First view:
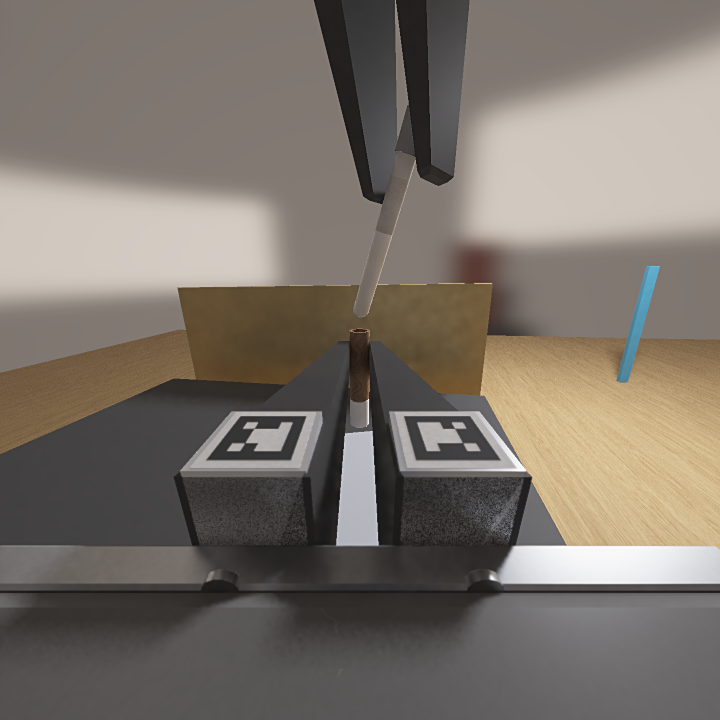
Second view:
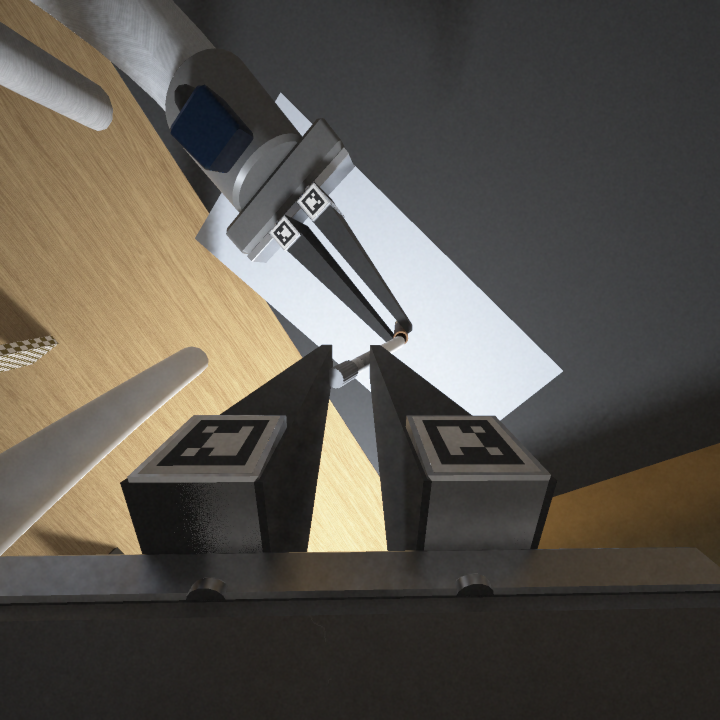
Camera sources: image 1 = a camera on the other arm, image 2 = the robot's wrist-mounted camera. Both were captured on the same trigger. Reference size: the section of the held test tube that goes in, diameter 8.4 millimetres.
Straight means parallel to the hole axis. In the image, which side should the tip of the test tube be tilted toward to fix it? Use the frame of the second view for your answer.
Left

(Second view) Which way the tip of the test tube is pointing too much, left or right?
It points too much to the right.
